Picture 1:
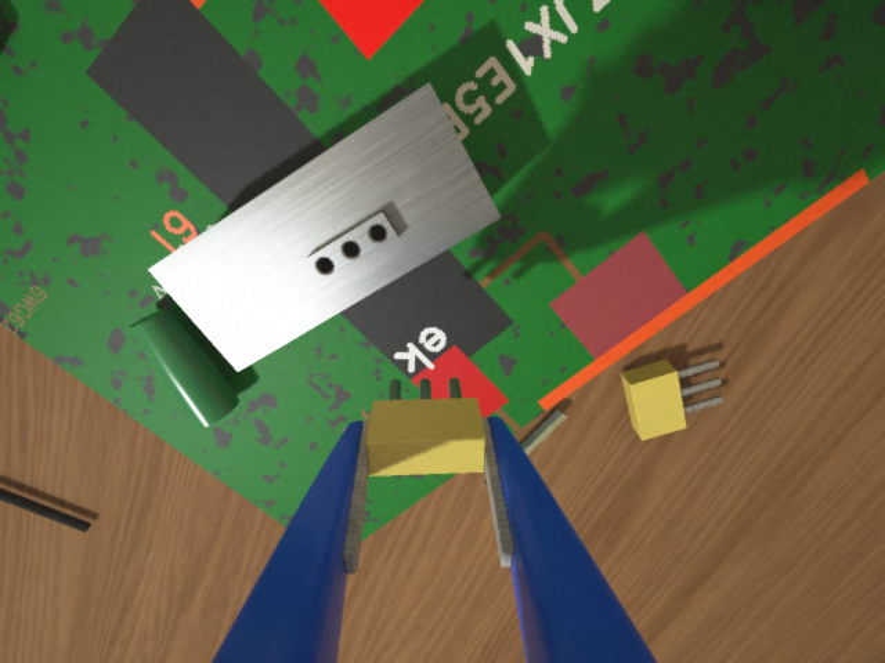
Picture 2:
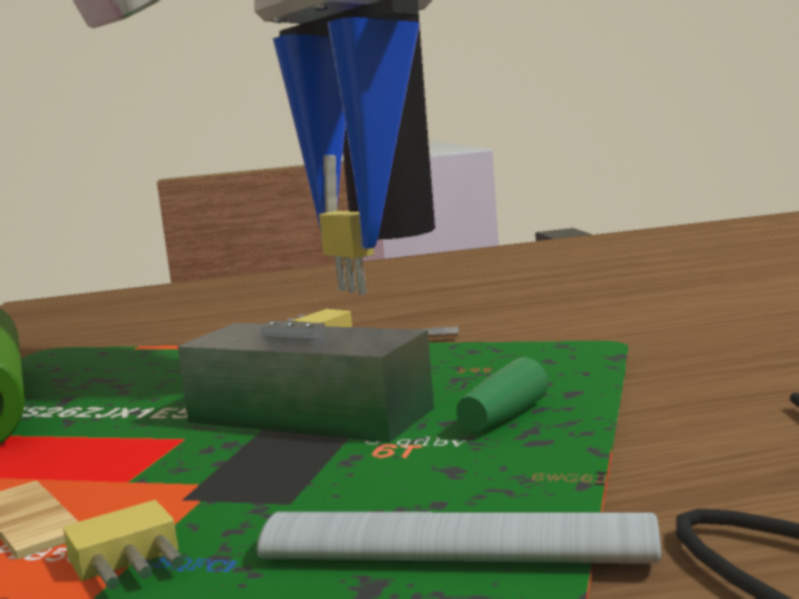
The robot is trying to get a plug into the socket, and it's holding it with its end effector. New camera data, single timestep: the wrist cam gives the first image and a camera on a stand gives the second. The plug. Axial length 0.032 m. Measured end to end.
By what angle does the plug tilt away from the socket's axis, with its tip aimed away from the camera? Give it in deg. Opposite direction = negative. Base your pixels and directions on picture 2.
-1
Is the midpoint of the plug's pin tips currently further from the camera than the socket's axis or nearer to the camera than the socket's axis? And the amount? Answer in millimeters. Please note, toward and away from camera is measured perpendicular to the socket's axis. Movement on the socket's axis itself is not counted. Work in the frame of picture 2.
further, 32.5 mm
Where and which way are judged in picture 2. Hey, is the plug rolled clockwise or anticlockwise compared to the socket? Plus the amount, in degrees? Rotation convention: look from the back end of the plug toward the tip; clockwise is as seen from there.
clockwise, 30°
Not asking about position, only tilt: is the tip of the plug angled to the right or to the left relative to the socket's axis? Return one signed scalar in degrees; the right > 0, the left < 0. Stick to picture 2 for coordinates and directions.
1
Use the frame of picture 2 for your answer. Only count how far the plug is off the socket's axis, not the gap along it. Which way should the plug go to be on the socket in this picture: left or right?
left
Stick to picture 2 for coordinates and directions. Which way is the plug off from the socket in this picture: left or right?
right
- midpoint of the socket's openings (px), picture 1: (350, 250)
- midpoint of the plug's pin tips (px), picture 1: (425, 383)
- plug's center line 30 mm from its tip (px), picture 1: (426, 452)
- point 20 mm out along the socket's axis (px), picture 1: (335, 273)
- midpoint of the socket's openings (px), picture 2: (292, 324)
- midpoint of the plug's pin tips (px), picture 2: (352, 292)
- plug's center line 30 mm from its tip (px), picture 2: (344, 218)
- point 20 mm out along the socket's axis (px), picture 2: (286, 271)
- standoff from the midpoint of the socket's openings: 3.2 mm
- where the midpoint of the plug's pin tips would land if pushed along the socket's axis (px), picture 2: (353, 299)
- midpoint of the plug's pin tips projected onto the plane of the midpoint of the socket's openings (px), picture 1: (425, 377)
